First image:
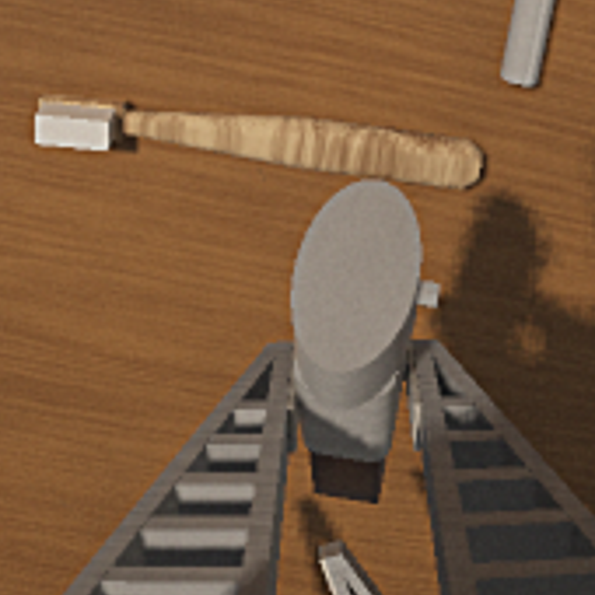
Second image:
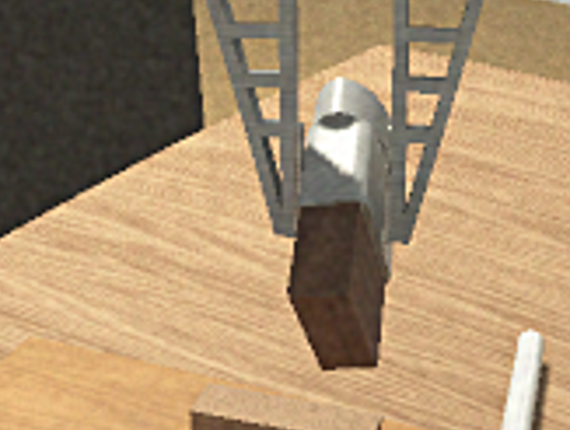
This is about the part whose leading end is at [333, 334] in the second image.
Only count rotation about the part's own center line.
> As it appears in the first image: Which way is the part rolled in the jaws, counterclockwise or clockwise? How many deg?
clockwise, 11 degrees
